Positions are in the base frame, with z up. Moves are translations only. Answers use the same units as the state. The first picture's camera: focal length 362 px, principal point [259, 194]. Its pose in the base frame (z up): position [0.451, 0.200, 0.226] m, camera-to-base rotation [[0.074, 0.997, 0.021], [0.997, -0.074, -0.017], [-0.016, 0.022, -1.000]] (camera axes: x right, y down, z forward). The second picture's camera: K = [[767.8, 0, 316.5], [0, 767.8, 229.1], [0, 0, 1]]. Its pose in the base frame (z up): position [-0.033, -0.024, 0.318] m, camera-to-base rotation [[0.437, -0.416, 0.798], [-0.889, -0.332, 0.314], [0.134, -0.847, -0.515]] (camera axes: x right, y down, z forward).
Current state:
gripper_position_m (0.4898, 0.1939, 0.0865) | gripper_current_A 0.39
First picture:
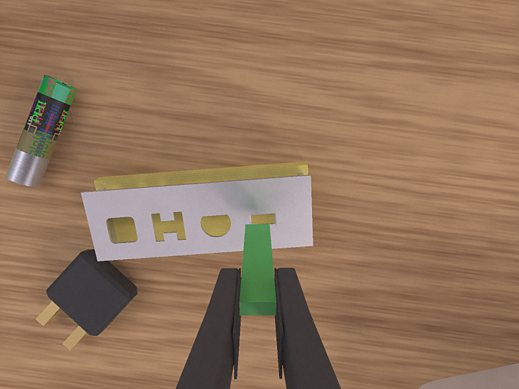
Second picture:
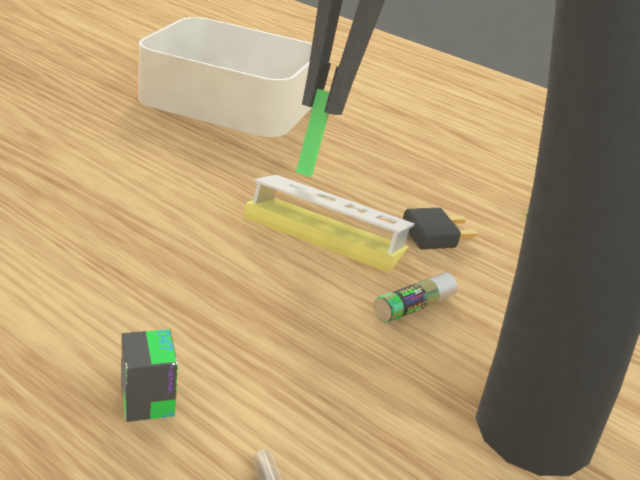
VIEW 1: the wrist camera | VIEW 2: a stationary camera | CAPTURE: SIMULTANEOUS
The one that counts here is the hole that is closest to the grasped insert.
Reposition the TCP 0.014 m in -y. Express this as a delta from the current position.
(0.0000, -0.0140, 0.0000)

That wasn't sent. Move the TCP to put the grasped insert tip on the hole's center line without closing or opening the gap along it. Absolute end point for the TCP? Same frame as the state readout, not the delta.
(0.4899, 0.1970, 0.0865)
